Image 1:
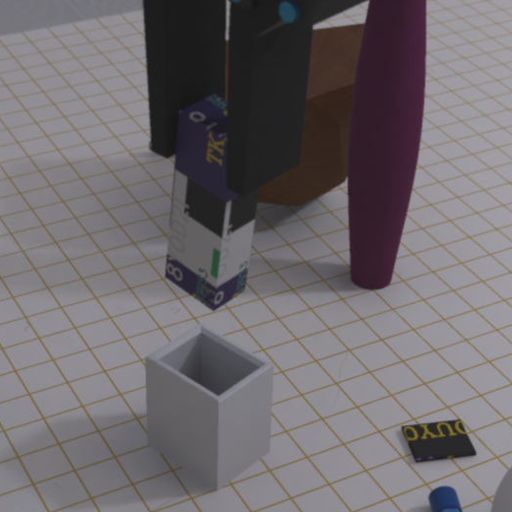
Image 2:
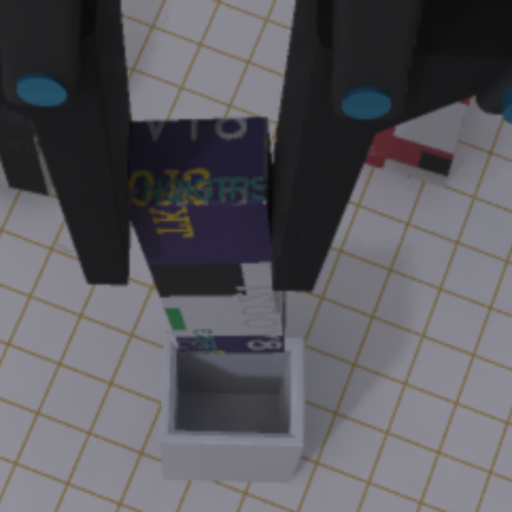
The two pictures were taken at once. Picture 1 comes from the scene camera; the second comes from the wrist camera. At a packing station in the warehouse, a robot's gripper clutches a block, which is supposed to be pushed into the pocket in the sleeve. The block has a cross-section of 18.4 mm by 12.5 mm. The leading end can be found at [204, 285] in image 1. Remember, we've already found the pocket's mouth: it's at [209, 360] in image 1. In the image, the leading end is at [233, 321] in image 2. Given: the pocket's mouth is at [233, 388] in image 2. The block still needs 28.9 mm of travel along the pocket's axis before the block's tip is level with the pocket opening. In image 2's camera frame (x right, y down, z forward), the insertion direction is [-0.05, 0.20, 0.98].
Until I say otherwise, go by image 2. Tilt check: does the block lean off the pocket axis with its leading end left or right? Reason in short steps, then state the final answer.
Leading end at [233, 321]
50 mm back along its center line: [201, 179]
If it were straight, that would be at [248, 187]
The difference has a component of 48.4 px left
At about 7.42 px/mm, that's 48.4 / 7.42 = 6.5 mm
Its top leans asin(6.5 / 50) = 7° that way, so its leading end points right
Answer: Right
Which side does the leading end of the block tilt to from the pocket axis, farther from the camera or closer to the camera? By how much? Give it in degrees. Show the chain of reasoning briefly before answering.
Leading end at [233, 321]
50 mm back along its center line: [201, 179]
If it were straight, that would be at [248, 187]
The difference has a component of 2.6 px farther from the camera
At about 6.84 px/mm, that's 2.6 / 6.84 = 0.4 mm
Its top leans asin(0.4 / 50) = 0° that way
Answer: 0°
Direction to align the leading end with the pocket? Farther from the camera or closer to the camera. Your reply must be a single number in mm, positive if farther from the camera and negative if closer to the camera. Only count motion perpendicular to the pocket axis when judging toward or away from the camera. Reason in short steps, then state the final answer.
Image 2: leading end at [233, 321], pocket at [233, 388]
Image 1: leading end at [204, 285], pocket at [209, 360]
Let g be the gap along the axis, d the offset away from image 2's camera, and s the offset to the right in image 2
s ≈ -1.4 mm
In image 2 it looks 11.8 mm out along the axis: 0.3 g + 0.95 d + 0.01 s = 11.8
In image 1 it looks 20.5 mm out along the axis: 0.78 g - 0.42 d + 0.47 s = 20.5
Solving: g = 28.9 mm, d = 3.3 mm
Answer: -3.3
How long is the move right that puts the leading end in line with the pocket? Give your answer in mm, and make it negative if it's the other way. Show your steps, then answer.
Leading end at [233, 321], pocket at [233, 388]
Gap along the axis ≈ 28.9 mm
Pushed straight in, it lands at [228, 372]
Its miss has a component of 7.0 px left
Scale that way ≈ 4.9 px/mm
Offset = 7.0 / 4.9 = 1.4 mm
Answer: 1.4
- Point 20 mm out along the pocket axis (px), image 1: [209, 304]
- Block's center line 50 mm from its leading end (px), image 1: [221, 134]
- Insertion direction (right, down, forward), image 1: [-0.03, 0.81, 0.58]
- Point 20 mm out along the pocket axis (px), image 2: [237, 355]
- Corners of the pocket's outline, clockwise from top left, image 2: [176, 345], [291, 348], [290, 432], [174, 428]
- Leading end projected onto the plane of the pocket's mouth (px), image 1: [204, 367]
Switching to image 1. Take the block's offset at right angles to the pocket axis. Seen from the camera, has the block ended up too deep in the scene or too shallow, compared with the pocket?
Too shallow
